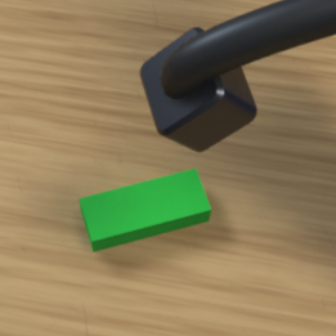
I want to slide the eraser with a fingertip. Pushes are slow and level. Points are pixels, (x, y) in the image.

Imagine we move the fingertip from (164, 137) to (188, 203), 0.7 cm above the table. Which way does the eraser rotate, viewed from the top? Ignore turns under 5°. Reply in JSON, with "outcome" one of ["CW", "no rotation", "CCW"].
{"outcome": "CW"}
